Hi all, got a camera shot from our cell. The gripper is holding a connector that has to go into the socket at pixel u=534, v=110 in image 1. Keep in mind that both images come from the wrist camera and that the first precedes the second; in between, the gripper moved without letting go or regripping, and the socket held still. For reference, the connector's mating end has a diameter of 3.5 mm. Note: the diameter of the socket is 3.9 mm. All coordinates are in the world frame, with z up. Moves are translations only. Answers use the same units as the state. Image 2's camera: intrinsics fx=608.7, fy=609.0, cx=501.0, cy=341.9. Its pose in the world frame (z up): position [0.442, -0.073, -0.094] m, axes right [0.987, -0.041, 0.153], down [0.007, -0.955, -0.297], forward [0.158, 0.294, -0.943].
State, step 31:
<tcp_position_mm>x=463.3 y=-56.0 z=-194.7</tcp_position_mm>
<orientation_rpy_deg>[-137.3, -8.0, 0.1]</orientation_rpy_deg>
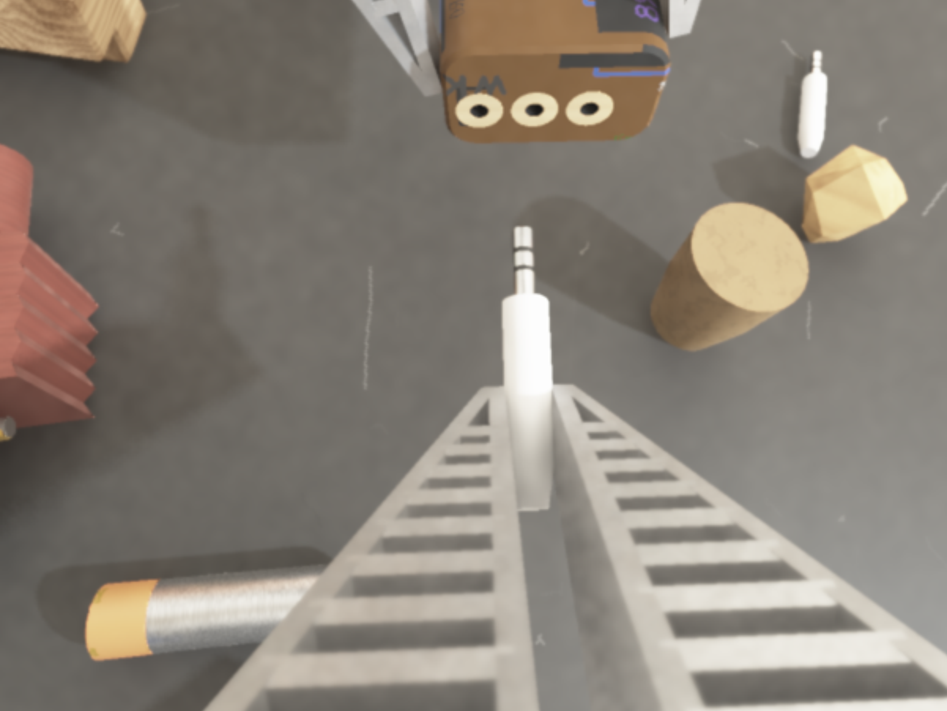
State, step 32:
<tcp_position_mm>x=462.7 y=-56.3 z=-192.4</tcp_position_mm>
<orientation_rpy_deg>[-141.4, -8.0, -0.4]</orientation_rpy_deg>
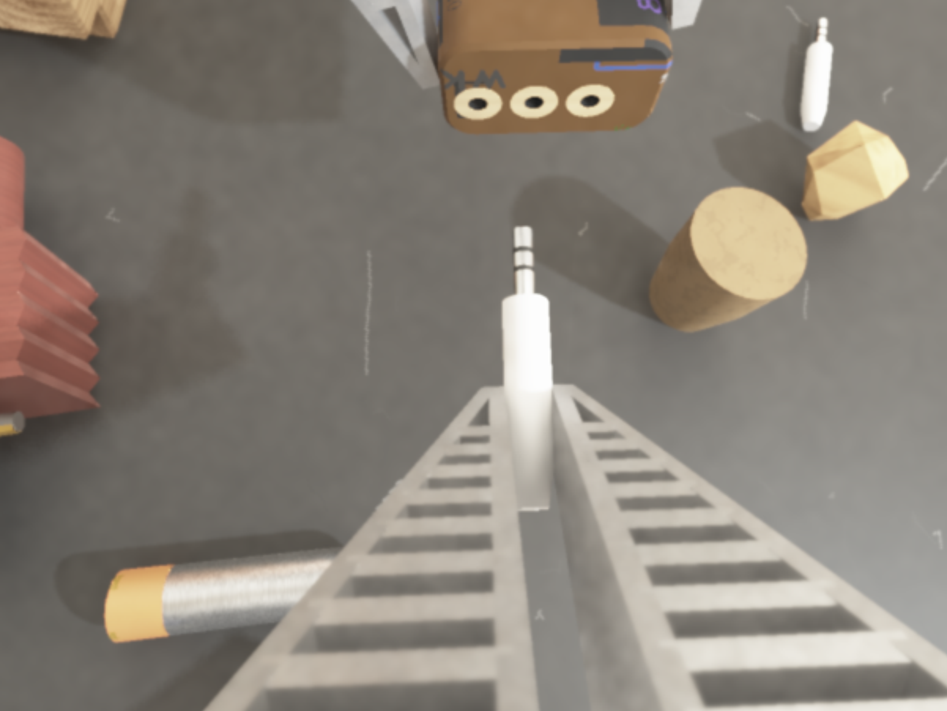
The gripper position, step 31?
x=463.3 y=-56.0 z=-194.7
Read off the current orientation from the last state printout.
[-141.4, -8.0, -0.4]
